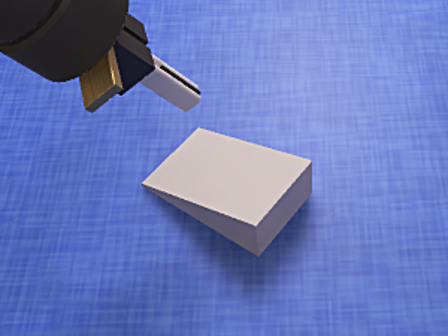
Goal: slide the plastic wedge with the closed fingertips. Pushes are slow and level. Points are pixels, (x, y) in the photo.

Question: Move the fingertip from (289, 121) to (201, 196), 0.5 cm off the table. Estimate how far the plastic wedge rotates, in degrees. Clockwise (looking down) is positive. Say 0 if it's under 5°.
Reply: -54
